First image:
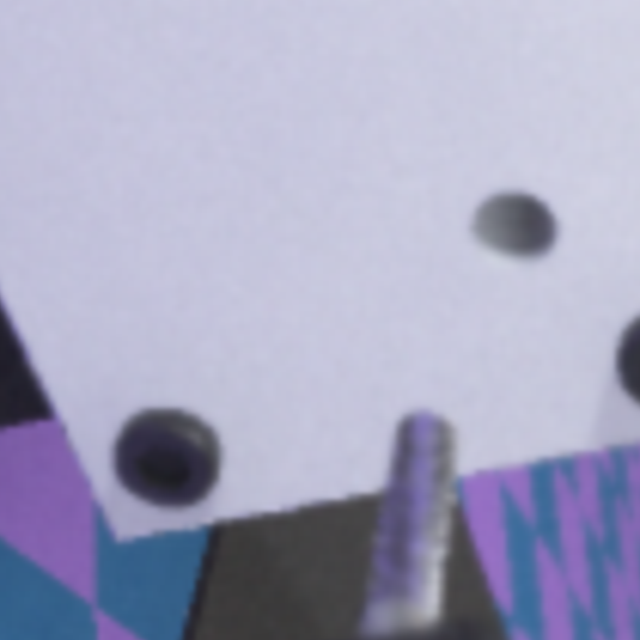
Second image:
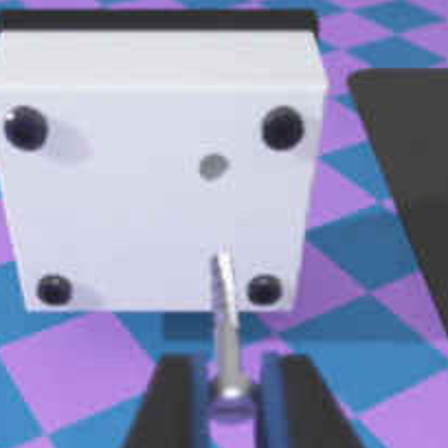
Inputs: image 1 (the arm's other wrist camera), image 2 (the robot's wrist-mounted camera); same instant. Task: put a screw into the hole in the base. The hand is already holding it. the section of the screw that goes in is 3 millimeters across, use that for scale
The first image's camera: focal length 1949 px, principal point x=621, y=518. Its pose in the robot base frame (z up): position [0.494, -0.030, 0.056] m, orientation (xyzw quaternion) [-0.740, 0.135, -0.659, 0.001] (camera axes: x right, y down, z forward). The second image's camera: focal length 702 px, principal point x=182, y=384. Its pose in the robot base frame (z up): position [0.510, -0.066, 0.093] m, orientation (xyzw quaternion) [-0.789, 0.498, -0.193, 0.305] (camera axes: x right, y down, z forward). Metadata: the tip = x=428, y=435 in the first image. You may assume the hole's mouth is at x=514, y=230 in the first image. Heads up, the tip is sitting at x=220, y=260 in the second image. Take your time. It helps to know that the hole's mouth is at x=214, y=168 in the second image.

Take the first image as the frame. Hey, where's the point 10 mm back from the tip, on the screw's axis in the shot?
x=405, y=578
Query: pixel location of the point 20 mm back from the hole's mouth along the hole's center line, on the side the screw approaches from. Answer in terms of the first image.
x=493, y=454
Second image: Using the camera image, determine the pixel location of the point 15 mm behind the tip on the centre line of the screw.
x=227, y=343
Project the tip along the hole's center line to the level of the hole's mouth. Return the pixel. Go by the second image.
x=216, y=188
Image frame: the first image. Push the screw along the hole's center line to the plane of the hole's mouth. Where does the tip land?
x=454, y=250
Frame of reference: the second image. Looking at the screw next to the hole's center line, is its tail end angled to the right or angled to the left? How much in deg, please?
1° right
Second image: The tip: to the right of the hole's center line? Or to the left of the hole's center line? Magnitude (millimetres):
0.2 mm right
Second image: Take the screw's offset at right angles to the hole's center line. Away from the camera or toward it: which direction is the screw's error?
Away from the camera.
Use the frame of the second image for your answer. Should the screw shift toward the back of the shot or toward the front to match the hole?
Toward the front
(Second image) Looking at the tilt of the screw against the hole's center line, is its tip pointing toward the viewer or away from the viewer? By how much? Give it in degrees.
1° toward
